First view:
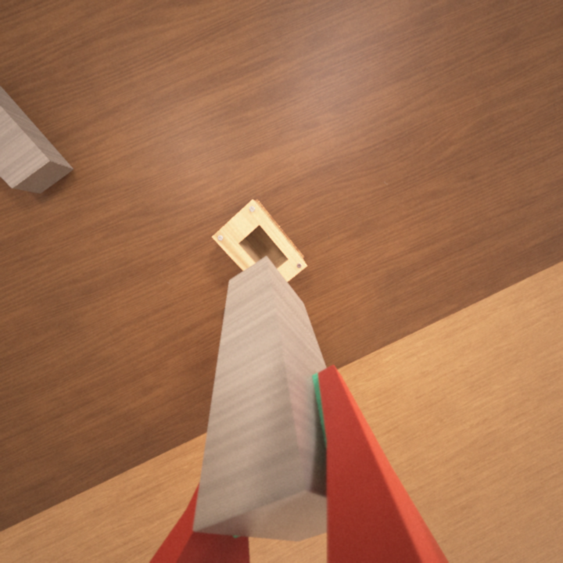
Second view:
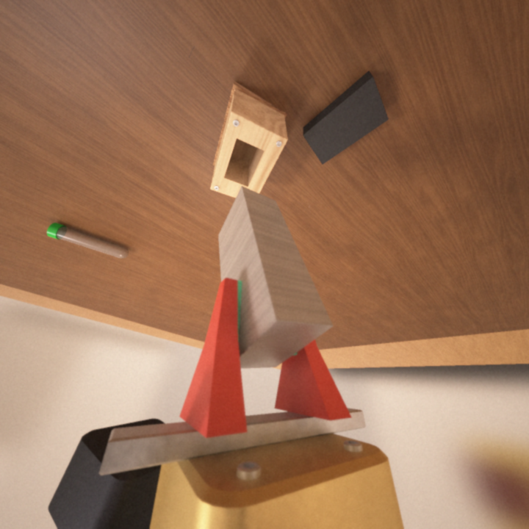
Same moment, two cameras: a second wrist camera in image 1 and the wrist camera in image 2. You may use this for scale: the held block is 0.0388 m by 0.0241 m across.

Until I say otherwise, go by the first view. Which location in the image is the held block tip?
[268, 292]

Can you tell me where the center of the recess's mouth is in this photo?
[263, 251]

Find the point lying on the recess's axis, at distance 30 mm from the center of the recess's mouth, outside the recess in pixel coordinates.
[261, 258]

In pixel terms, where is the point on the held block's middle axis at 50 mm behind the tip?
[279, 370]

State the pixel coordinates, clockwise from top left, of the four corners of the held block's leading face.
[229, 280], [266, 255], [303, 303], [270, 322]

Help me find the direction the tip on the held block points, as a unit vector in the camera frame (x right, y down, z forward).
[-0.13, -0.53, 0.84]

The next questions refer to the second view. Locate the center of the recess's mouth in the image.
[242, 165]

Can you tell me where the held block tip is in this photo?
[245, 218]

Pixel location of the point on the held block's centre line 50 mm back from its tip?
[258, 274]

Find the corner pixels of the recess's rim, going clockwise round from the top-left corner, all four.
[236, 138], [264, 150], [248, 186], [223, 177]

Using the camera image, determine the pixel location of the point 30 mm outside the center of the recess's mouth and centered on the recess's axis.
[241, 186]

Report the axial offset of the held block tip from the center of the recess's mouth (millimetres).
77 mm

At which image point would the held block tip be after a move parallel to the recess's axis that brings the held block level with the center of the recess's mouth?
[248, 153]

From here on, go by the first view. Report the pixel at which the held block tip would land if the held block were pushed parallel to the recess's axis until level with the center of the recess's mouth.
[271, 262]

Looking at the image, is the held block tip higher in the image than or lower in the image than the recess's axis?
Lower

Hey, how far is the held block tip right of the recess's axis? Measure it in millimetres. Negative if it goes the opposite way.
7

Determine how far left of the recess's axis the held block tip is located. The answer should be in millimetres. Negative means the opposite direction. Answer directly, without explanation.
-7

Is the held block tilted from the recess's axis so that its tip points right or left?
Left

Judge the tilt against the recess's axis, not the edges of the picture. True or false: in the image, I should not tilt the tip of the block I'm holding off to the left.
True

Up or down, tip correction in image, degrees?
Down 14.3°

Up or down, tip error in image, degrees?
Up 14.3°

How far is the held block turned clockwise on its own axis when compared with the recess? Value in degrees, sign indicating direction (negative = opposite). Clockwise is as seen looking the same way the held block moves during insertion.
6.0

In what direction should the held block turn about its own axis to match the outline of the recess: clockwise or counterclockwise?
Counterclockwise
